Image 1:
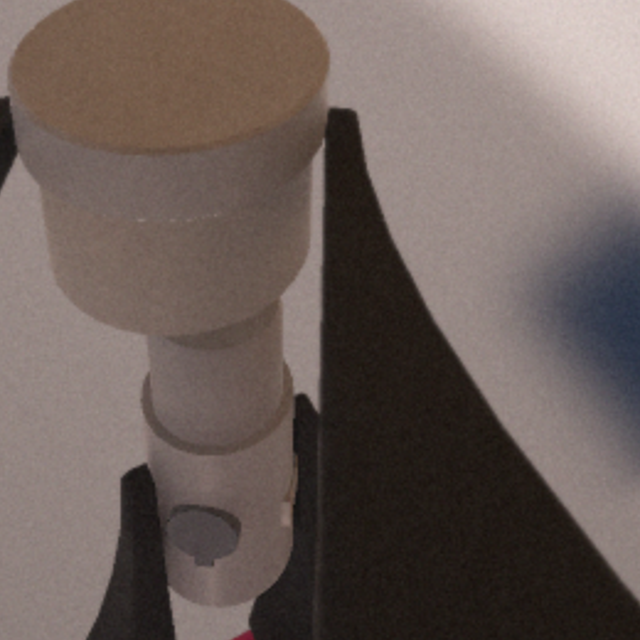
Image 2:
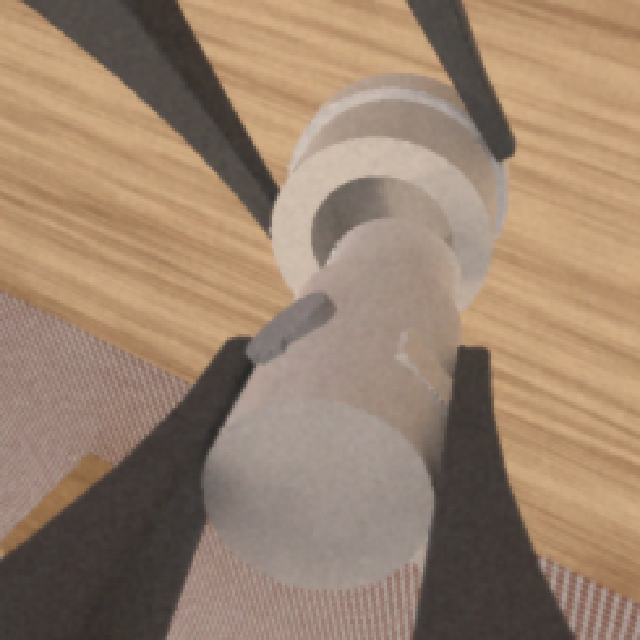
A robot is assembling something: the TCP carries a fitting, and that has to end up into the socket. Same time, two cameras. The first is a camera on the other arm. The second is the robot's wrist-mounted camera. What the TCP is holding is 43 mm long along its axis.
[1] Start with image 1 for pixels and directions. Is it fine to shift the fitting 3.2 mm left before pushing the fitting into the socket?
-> Not yet. Tilt the fitting's tail end 3° to the far side, pivoting on its tip. Then make that move, and push it straight in.
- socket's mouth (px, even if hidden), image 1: (182,232)
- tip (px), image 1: (213,299)
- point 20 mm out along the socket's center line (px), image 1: (189,357)
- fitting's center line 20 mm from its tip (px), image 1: (218,419)
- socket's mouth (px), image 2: (382,242)
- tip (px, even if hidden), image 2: (395,278)
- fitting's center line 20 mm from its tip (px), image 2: (366,361)
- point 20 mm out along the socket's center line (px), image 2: (356,318)
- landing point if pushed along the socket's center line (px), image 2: (406,239)
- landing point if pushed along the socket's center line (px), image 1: (210,226)
